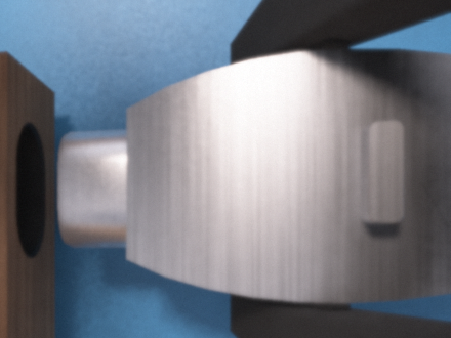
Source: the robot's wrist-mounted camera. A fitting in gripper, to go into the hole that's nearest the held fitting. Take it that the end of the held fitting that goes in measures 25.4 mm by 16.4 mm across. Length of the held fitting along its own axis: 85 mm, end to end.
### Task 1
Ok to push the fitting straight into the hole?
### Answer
Yes. It's lined up and straight, so push it straight in.

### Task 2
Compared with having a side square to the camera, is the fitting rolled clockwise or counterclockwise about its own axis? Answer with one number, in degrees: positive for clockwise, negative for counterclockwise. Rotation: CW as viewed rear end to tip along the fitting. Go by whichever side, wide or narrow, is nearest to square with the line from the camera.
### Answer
5

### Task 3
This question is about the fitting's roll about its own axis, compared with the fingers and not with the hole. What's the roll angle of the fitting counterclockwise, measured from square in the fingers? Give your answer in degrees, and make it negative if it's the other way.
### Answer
0

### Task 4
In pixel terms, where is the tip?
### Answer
(67, 189)

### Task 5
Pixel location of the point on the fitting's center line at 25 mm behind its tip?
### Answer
(182, 187)

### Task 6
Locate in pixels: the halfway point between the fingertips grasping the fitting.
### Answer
(237, 188)

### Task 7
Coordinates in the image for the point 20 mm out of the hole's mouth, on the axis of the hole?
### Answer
(120, 188)

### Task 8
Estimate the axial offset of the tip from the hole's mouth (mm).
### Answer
8.1

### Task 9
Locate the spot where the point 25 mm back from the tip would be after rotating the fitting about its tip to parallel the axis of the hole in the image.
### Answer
(182, 187)

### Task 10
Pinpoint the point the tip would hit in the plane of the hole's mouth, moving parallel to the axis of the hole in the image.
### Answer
(32, 190)

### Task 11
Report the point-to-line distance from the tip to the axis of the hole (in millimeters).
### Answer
0.6
